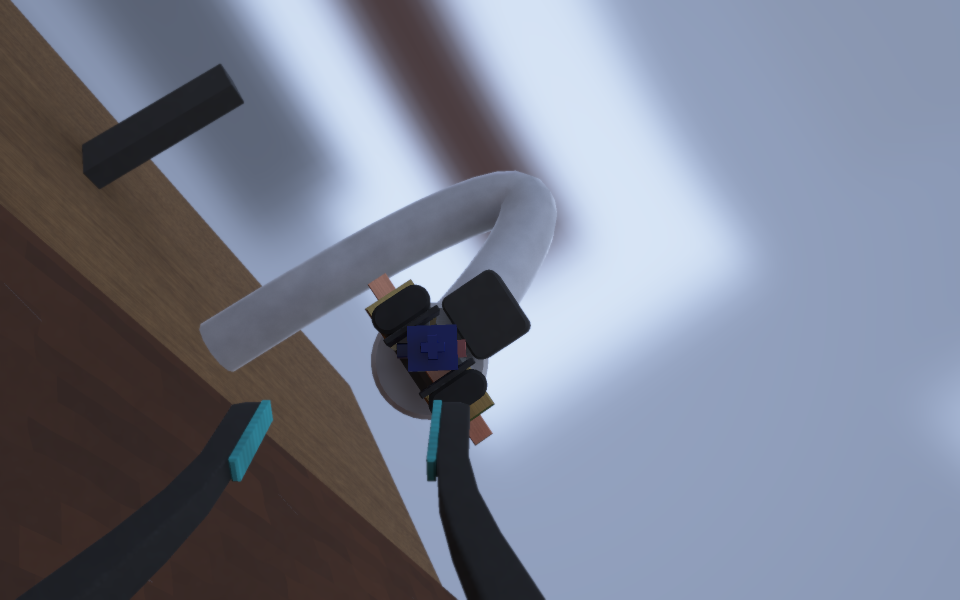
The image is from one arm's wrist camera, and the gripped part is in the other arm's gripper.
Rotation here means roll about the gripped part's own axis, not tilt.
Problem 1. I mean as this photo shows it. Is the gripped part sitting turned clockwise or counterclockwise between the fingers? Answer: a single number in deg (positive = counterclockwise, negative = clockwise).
-32

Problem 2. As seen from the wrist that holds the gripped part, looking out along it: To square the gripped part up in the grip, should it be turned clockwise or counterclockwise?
clockwise
